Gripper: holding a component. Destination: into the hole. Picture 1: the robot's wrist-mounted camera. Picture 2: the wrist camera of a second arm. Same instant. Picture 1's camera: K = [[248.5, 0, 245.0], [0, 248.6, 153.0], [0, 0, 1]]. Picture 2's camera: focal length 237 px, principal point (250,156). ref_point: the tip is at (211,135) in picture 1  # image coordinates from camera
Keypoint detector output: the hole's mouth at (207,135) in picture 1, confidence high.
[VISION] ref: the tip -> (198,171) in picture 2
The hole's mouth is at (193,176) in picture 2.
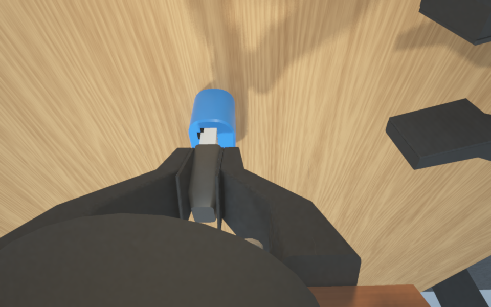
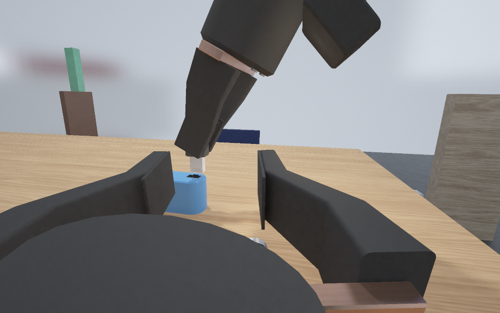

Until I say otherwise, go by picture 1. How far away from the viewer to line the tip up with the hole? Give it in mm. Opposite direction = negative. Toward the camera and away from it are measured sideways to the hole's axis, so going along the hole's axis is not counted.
6.5
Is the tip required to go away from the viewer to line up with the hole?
yes
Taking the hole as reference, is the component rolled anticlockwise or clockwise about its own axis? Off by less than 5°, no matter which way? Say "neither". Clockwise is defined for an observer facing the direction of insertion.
neither
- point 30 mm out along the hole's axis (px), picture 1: (202,176)
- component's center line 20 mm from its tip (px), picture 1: (208,163)
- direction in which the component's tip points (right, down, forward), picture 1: [-0.02, -0.74, 0.67]
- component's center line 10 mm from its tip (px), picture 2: (197,160)
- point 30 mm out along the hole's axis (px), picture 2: (192,144)
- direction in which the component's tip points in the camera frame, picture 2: [-0.02, 0.97, 0.24]
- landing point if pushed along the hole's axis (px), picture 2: (198,178)
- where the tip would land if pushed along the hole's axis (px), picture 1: (212,128)
